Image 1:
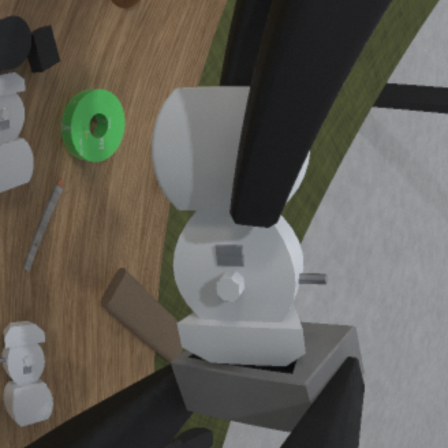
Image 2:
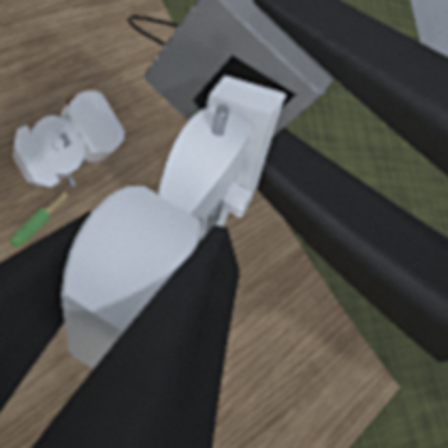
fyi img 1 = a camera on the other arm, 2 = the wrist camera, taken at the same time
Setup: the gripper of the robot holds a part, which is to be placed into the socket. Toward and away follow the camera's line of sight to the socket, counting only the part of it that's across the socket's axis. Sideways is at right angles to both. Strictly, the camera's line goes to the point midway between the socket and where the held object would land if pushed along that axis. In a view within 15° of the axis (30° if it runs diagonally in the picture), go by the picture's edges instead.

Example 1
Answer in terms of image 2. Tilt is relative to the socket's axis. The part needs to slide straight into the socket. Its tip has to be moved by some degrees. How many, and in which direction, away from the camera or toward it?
6 degrees, toward the camera.
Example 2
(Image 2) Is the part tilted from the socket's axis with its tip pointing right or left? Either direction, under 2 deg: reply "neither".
neither
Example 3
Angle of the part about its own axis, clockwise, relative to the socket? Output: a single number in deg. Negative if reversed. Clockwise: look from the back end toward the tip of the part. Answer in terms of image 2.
-19
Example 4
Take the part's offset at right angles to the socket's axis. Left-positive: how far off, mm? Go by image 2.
-4.6 mm
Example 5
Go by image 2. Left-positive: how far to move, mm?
4.6 mm
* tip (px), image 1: [251, 356]
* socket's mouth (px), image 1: [251, 351]
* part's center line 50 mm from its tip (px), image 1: [232, 162]
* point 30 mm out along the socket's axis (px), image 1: [227, 244]
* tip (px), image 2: [253, 113]
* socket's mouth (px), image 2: [236, 102]
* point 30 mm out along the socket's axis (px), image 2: [166, 194]
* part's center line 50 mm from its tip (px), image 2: [141, 275]
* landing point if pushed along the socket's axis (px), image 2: [256, 109]
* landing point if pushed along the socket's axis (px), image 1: [252, 360]
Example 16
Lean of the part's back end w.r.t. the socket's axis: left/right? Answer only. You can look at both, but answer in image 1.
right
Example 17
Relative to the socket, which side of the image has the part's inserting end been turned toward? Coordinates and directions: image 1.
Left
